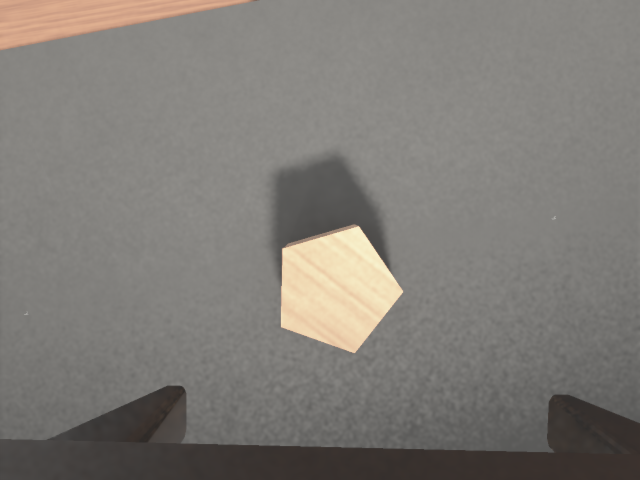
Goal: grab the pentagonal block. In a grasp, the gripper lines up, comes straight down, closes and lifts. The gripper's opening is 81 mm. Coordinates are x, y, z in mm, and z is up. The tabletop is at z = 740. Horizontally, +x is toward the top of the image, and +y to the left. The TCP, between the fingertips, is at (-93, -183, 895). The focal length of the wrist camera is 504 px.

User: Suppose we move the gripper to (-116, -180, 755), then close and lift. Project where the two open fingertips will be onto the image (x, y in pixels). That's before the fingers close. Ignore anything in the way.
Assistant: (259, 345) and (419, 349)

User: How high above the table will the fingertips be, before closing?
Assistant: 15 mm

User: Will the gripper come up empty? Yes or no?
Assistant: Yes

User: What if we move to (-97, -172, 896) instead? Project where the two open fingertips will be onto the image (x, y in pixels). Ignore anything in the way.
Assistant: (138, 429) and (500, 437)

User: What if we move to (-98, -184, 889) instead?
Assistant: (200, 423) and (544, 431)
